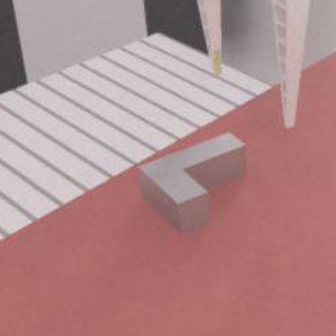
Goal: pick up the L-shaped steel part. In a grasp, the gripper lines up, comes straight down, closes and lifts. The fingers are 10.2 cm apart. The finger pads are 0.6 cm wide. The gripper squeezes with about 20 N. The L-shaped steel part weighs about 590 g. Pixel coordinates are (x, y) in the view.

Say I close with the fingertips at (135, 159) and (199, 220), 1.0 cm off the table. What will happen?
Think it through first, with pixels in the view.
Way in: clear.
The fingers overlap it by 1.8 cm from their tips.
Width at the pads: 6.1 cm
Once gripped, the pads press on it about 5° from head-on.
Weight: about 590 g
Center of mass: (190, 180), 1.9 cm horizontally from the middle of where it's gripped
The pads can hold that.
Answer: It's held firmly, and lifts cleanly.
